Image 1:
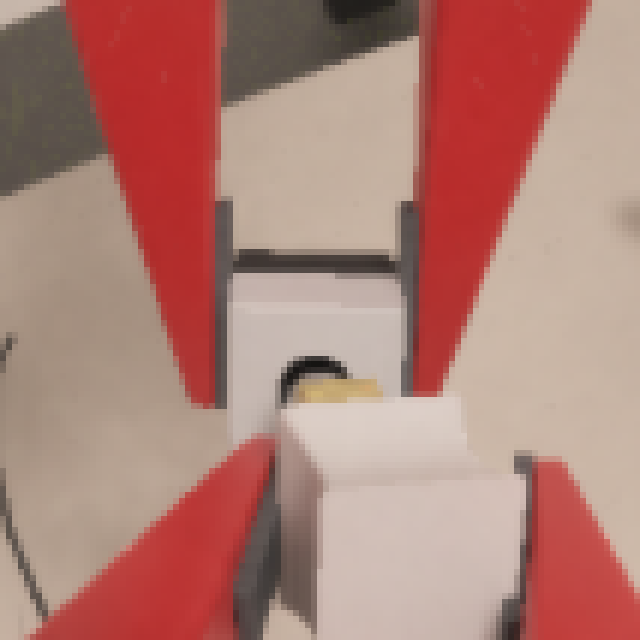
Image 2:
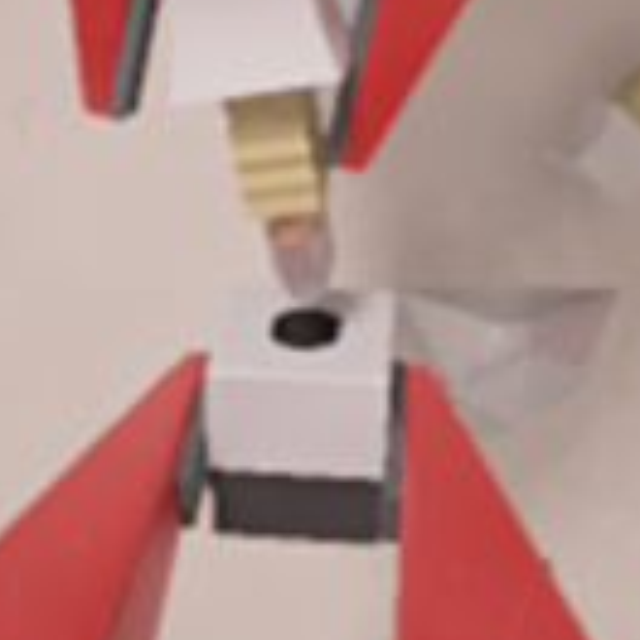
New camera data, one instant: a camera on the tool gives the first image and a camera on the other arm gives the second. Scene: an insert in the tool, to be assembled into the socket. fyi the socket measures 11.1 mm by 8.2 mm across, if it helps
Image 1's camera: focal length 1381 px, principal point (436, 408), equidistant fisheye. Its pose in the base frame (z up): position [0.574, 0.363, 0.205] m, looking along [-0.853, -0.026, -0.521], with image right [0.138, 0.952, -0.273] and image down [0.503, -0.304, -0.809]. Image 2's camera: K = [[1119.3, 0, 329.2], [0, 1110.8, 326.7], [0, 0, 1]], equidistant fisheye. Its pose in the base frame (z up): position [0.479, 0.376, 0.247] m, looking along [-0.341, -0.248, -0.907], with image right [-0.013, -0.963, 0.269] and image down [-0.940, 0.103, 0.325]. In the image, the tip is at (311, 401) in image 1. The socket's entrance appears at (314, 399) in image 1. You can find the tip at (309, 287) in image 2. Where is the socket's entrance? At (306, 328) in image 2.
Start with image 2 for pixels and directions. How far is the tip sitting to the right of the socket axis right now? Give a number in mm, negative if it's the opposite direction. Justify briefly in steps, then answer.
Tip at (309, 287), socket at (306, 328)
Gap along the axis ≈ 6.5 mm
Pushed straight in, it lands at (309, 338)
Its miss has a component of 2.8 px to the right
Scale that way ≈ 8.54 px/mm
Offset = 2.8 / 8.54 = 0.3 mm
Final answer: +0.3

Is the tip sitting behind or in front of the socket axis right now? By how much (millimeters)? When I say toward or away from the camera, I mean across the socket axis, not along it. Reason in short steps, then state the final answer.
Image 2: tip at (309, 287), socket at (306, 328)
Image 1: tip at (311, 401), socket at (314, 399)
Let g be the gap along the axis, d the offset away from image 2's camera, and s the offset to the right in image 2
s ≈ 0.3 mm
In image 2 it looks 4.6 mm out along the axis: 0.89 g + 0.46 d = 4.6
In image 1 it looks 0.1 mm out along the axis: 0.39 g + 0.92 d + 0.02 s = 0.1
Solving: g = 6.6 mm, d = -2.7 mm
Final answer: In front, 2.7 mm
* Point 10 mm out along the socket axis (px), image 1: (316, 434)
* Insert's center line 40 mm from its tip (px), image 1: (407, 574)
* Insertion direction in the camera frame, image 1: [-0.10, -0.39, 0.91]
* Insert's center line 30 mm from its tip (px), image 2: (259, 32)
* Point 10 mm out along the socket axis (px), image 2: (307, 250)
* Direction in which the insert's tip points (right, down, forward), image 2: [0.17, 0.88, 0.44]
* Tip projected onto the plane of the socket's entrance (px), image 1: (310, 379)

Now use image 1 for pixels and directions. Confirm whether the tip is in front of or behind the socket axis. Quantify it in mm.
In front, 2.6 mm
